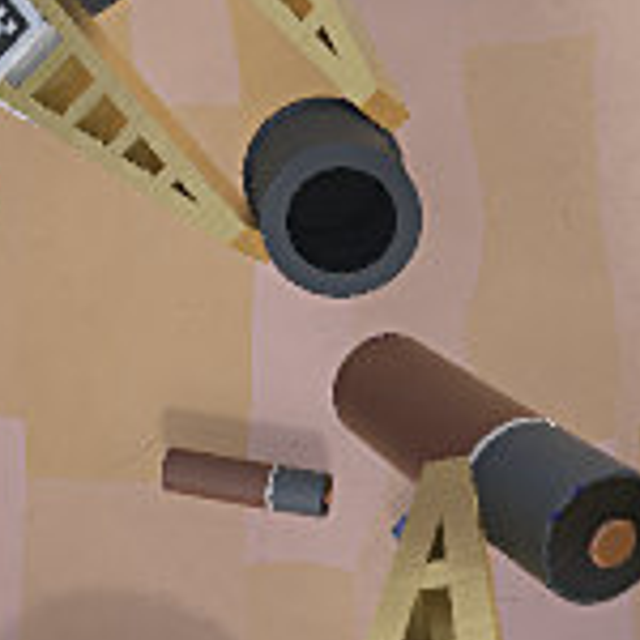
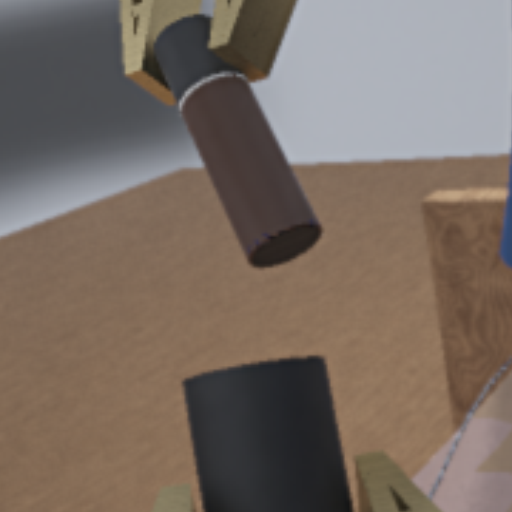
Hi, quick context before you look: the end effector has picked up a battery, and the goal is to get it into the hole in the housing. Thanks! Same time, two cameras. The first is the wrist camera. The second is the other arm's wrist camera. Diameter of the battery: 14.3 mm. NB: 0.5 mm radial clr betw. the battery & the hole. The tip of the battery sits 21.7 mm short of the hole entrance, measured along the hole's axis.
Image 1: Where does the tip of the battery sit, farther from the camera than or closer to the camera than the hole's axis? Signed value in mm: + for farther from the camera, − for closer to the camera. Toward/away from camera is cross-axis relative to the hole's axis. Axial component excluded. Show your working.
Image 1: tip at [384, 386], hole at [341, 221]
Image 2: tip at [286, 247], hole at [253, 371]
Let g be the gap along the axis, d the offset away from image 1's camera, and s the offset to the right in image 1
s ≈ -2.6 mm
In image 1 it looks 21.3 mm out along the axis: 0.28 g + 0.96 d + 0.02 s = 21.3
In image 2 it looks 20.2 mm out along the axis: 0.99 g - 0.1 d - 0.05 s = 20.2
Solving: g = 21.9 mm, d = 15.9 mm
So: 15.9

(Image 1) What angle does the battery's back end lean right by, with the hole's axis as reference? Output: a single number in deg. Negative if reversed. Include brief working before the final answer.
Tip at [384, 386]
50 mm back along its center line: [608, 539]
If it were straight, that would be at [462, 585]
The difference has a component of 153.2 px right
At about 10.84 px/mm, that's 153.2 / 10.84 = 14.1 mm
Its back end leans asin(14.1 / 50) = 16° that way, so its tip points left
So: 16

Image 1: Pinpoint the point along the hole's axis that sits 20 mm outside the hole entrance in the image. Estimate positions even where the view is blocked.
[359, 263]

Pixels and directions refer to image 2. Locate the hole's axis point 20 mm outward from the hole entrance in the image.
[233, 248]

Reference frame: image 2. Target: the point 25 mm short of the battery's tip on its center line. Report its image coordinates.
[232, 135]

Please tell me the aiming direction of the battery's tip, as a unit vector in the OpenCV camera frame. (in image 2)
[0.39, 0.76, -0.53]

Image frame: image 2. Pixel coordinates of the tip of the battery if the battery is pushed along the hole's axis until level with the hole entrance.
[309, 370]

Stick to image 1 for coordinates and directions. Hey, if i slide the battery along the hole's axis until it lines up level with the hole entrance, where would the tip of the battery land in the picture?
[362, 328]

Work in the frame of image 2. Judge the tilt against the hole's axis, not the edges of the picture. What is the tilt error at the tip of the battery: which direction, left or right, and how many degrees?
Right, 14°

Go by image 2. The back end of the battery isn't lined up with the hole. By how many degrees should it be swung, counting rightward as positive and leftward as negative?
+14°
